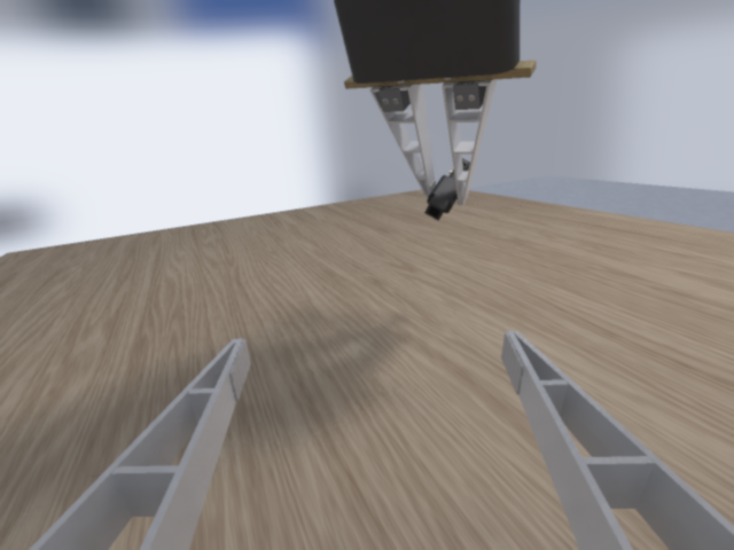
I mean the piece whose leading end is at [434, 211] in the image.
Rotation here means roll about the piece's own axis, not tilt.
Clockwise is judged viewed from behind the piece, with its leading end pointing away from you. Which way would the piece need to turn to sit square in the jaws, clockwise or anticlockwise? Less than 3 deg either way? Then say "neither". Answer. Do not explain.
clockwise

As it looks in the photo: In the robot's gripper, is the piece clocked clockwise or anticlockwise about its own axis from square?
clockwise
